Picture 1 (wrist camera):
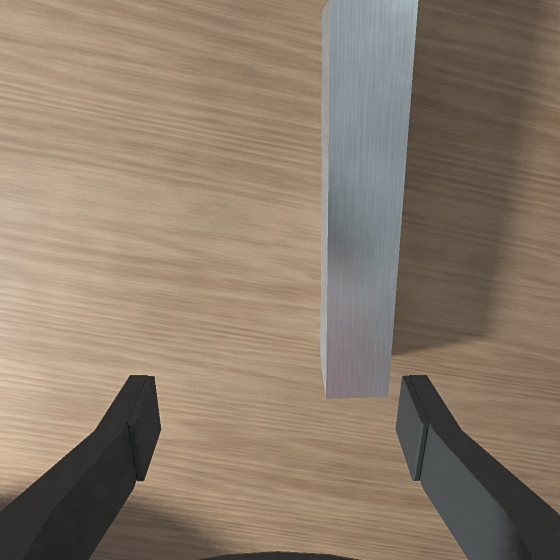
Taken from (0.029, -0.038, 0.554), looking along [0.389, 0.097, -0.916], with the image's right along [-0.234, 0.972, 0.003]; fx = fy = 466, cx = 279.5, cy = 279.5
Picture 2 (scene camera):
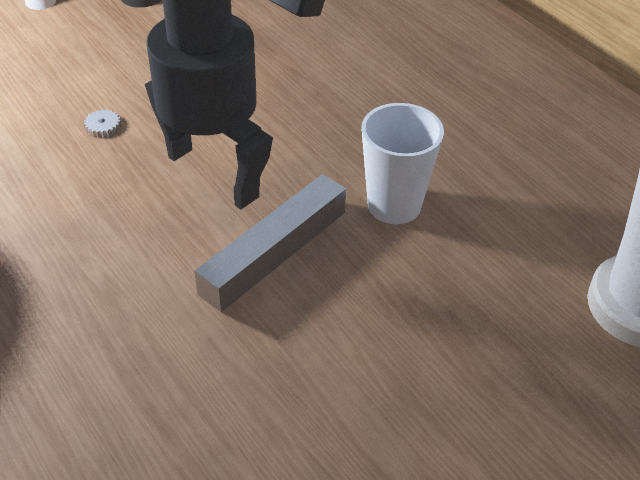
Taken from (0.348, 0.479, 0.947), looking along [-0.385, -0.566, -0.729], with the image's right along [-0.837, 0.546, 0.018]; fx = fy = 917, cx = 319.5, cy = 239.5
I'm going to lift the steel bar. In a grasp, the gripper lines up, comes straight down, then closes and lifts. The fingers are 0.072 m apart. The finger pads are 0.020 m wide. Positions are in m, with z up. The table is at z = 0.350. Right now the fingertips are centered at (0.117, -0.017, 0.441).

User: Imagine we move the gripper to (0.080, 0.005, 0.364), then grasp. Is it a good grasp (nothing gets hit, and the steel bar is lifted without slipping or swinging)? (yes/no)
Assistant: yes
